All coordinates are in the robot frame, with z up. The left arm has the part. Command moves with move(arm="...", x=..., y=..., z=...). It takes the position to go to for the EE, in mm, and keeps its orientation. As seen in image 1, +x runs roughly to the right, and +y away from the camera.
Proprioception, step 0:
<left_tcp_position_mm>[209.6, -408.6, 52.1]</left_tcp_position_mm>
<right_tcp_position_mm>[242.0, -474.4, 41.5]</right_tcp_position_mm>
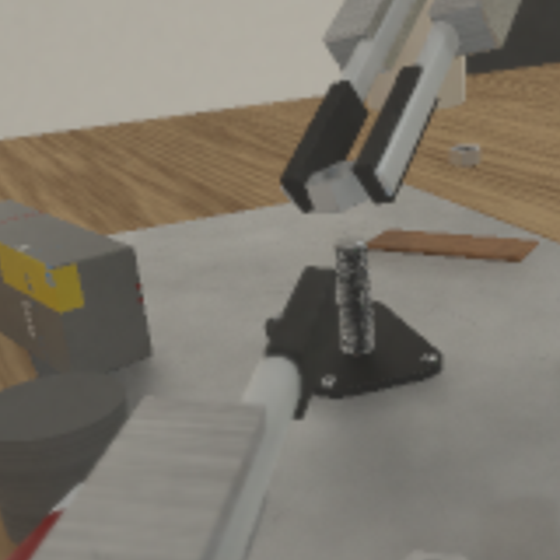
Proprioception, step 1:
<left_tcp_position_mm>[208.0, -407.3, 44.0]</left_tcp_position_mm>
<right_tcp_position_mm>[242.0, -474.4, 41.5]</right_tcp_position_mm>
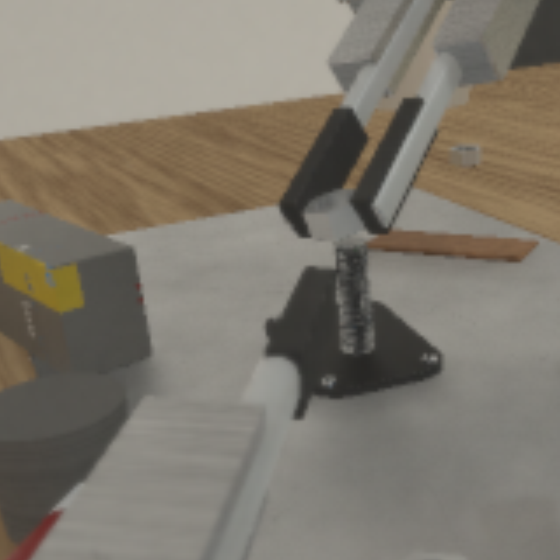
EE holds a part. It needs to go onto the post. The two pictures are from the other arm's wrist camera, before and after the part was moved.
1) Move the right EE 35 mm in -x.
move(arm="right", x=207.0, y=-474.4, z=41.5)

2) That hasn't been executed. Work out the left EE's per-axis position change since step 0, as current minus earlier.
[-1.6, 1.3, -8.1]
